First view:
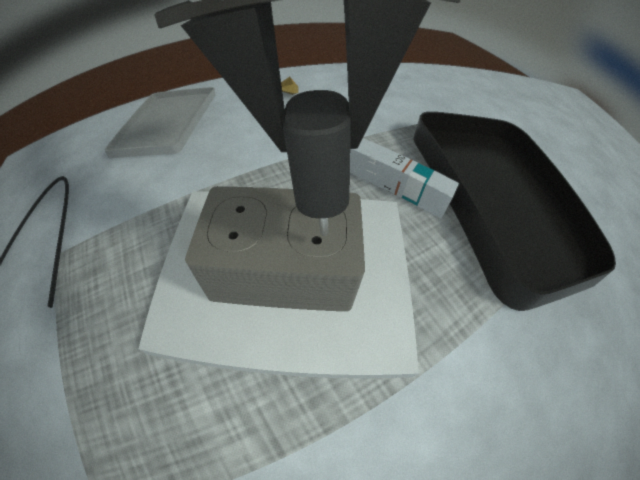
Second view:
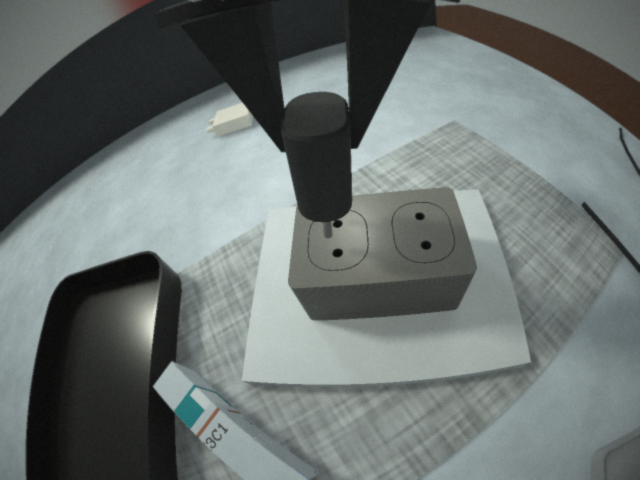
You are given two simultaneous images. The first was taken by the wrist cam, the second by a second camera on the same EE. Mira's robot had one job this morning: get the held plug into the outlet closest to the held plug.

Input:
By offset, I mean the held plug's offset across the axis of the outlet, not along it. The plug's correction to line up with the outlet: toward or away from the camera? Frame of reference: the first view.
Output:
Away

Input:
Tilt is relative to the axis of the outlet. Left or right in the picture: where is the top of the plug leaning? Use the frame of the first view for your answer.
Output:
Left

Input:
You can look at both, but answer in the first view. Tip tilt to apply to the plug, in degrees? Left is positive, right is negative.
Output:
+6°

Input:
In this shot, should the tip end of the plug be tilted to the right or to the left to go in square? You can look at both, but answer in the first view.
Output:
It should be tilted to the left.

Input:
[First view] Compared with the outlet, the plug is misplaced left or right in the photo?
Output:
Right

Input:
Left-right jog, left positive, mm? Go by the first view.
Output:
3 mm

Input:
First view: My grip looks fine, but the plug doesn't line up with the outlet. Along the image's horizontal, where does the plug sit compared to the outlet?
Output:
To the right of it.
